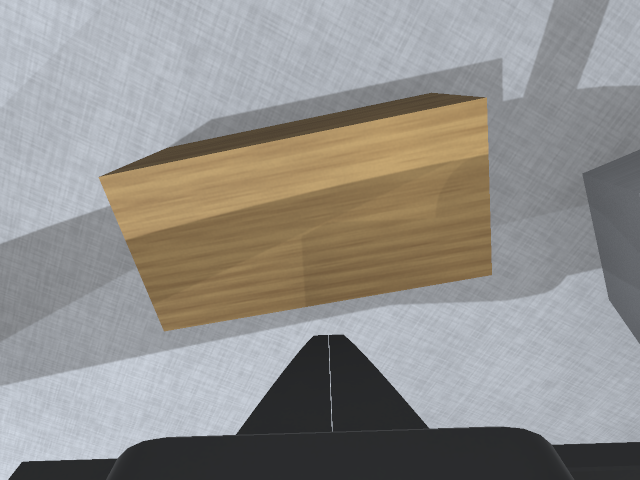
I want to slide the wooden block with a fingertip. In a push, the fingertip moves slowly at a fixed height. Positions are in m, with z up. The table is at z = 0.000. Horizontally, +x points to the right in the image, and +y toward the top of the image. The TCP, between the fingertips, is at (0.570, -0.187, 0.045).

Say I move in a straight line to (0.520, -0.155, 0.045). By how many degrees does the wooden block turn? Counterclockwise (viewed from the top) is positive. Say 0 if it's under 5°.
-23

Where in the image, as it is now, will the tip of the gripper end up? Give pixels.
(168, 256)
